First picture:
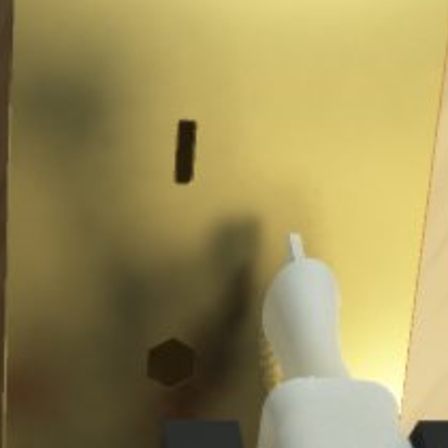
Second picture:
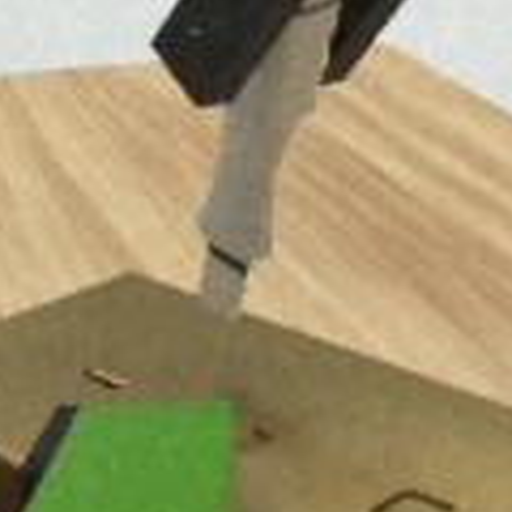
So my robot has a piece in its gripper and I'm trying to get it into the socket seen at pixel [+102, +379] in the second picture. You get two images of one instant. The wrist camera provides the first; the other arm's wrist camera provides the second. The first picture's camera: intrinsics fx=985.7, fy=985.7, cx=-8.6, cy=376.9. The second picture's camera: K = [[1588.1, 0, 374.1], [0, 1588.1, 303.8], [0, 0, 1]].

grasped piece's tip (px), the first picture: (289, 252)
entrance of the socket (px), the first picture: (185, 152)
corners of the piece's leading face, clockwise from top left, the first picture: (287, 233), (295, 233), (290, 270), (282, 270)
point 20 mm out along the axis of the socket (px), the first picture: (204, 158)
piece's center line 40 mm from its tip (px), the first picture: (326, 440)
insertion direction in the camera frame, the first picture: [0.07, -0.26, 0.96]
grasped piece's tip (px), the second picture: (217, 312)
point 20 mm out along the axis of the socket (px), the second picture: (94, 256)
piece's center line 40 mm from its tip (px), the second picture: (262, 89)
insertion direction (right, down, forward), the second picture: [-0.01, 0.92, 0.39]
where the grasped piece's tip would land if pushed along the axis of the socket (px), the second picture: (219, 373)
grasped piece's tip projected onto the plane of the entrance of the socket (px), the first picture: (273, 242)

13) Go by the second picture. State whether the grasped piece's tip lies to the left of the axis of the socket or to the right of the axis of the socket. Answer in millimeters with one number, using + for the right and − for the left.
17.7

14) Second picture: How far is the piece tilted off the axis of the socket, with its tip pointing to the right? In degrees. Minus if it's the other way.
-10

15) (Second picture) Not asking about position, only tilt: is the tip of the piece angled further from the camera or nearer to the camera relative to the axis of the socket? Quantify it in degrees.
further, 18°

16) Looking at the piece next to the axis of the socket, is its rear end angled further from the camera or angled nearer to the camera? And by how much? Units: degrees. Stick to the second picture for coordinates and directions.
nearer, 18°
